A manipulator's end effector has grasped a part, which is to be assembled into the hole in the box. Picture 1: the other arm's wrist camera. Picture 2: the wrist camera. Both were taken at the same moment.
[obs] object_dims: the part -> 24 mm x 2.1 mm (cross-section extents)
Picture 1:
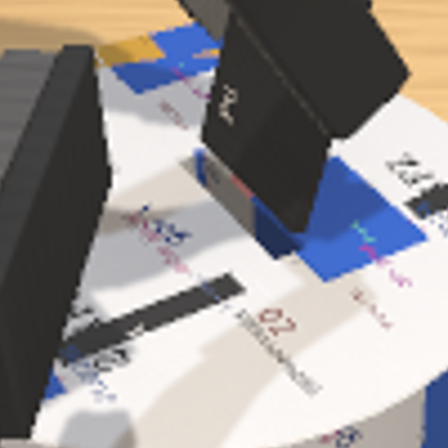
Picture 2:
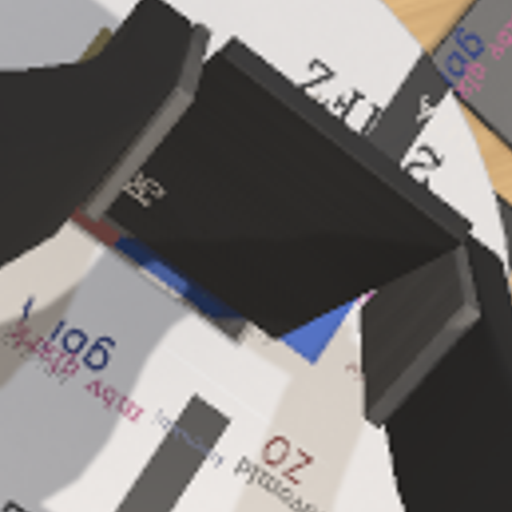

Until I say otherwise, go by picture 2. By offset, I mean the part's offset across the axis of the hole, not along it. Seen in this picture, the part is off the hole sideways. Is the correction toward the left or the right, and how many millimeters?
Toward the left, 3 mm

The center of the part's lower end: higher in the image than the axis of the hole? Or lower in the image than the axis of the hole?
lower

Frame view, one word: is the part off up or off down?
down

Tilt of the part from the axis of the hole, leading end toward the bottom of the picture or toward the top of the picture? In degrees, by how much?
down, 14°

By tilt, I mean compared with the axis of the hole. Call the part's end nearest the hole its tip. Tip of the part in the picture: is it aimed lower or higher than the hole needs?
lower

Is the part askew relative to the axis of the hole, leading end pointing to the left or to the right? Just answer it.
left

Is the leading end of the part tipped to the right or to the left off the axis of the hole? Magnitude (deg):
left, 10°
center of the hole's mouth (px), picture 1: (237, 201)
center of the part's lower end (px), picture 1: (250, 185)
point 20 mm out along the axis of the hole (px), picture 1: (230, 72)
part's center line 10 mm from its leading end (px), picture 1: (267, 118)
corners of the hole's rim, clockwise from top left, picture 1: (178, 158), (203, 149), (301, 246), (275, 257)
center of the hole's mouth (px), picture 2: (140, 245)
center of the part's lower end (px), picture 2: (177, 256)
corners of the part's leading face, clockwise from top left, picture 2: (78, 170), (283, 323), (273, 340), (67, 187)
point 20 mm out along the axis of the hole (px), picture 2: (196, 233)
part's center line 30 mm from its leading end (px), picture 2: (339, 149)
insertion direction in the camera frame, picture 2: [-0.31, 0.10, 0.94]
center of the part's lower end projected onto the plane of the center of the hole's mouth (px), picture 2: (166, 258)
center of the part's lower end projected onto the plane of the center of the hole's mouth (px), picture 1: (251, 210)
